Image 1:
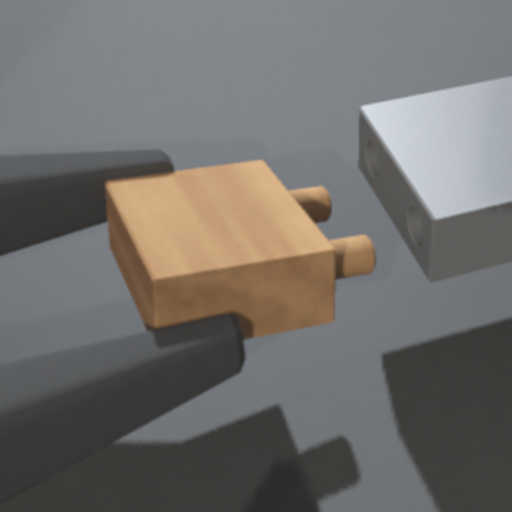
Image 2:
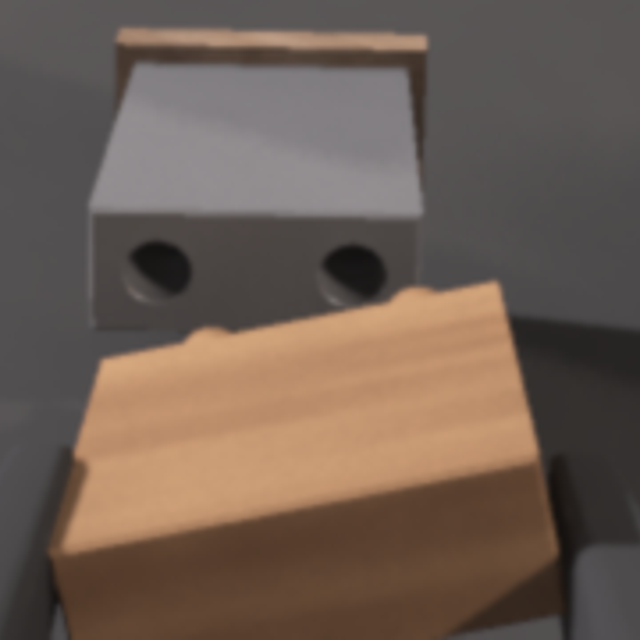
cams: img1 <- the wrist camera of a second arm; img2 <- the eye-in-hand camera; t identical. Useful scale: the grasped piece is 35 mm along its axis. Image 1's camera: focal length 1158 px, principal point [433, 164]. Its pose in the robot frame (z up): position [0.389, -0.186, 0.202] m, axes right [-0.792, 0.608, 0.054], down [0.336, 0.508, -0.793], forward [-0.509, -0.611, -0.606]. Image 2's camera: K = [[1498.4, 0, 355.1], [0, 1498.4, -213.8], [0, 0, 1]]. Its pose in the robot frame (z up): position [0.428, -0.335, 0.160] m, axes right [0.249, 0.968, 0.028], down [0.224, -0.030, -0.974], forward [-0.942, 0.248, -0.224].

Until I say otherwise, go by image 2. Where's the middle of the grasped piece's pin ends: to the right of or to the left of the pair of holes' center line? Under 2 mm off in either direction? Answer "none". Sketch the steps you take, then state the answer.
Leading end at [315, 336], pair of holes at [254, 274]
Gap along the axis ≈ 10.5 mm
Pushed straight in, it lands at [316, 275]
Its miss has a component of 62.0 px to the right
Scale that way ≈ 9.97 px/mm
Offset = 62.0 / 9.97 = 6.2 mm
=> right

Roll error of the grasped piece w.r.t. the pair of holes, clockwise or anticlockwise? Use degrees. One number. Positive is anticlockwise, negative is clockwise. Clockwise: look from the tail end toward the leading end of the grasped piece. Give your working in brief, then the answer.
Across its leading end, its midline runs from [181, 362] to [449, 309]
Matched to the pair of holes, that would run from [178, 333] to [451, 338]
So it's rolled about 13° anticlockwise
=> 13

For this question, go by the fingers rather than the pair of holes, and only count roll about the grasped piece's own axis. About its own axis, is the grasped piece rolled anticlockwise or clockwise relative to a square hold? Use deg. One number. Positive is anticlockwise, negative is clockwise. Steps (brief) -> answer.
Across its leading end, its midline runs from [181, 362] to [449, 309]
Square in the fingers, that would run from [178, 333] to [451, 338]
So it's rolled about 13° anticlockwise
=> 13

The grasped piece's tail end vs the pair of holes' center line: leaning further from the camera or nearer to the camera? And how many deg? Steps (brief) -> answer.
Leading end at [315, 336]
30 mm back along its center line: [310, 536]
If it were straight, that would be at [309, 571]
The difference has a component of 33.8 px nearer to the camera
At about 11.65 px/mm, that's 33.8 / 11.65 = 2.9 mm
Its tail end leans asin(2.9 / 30) = 6° that way, so its leading end points further from the camera
=> nearer, 6 degrees
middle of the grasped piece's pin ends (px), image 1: [347, 227]
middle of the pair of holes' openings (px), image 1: [392, 191]
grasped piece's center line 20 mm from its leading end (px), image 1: [228, 246]
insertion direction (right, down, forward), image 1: [0.91, -0.21, 0.35]
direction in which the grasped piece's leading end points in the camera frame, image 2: [-0.02, -0.13, 0.99]
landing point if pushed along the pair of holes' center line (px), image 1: [406, 213]

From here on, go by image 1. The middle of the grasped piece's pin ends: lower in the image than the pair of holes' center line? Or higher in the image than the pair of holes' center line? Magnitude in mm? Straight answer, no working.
lower, 4.2 mm

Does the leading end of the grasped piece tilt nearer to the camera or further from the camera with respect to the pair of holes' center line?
further

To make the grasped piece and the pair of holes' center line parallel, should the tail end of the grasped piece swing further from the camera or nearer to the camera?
further

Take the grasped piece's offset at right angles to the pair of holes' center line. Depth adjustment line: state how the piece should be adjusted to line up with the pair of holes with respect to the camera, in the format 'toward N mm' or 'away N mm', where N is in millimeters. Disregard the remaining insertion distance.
away 4.6 mm

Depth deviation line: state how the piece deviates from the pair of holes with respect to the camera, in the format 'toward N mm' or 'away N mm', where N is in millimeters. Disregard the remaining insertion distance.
toward 4.6 mm
